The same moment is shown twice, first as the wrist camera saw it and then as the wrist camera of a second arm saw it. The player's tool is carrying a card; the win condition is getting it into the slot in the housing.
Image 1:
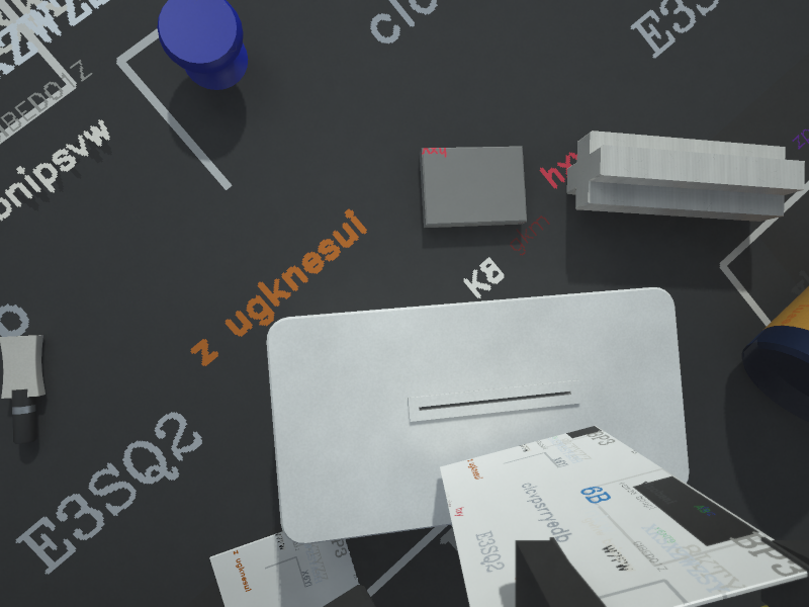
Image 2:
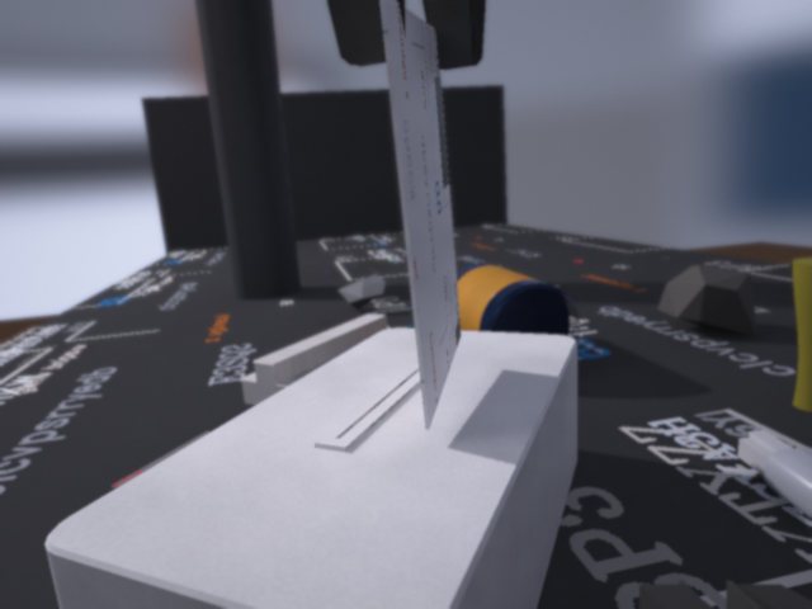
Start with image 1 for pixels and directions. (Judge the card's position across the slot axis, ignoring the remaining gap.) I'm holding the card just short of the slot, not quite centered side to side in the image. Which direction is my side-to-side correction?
Leftward.
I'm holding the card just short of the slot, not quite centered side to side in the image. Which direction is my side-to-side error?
Rightward.
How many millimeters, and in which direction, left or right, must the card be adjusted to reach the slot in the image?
5.7 mm, left
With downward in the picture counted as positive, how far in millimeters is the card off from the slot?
+14.7 mm
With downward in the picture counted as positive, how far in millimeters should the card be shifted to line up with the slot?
-14.7 mm
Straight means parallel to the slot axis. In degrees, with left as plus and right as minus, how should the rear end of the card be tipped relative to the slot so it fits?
-6°
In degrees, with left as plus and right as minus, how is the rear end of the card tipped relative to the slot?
+6°
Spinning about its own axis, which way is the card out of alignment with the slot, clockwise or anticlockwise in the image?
It's out anticlockwise.
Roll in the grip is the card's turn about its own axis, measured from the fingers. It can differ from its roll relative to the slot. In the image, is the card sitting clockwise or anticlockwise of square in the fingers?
anticlockwise
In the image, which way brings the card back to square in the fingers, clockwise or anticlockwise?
clockwise
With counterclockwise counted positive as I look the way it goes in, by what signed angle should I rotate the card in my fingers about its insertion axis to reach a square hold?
-15°
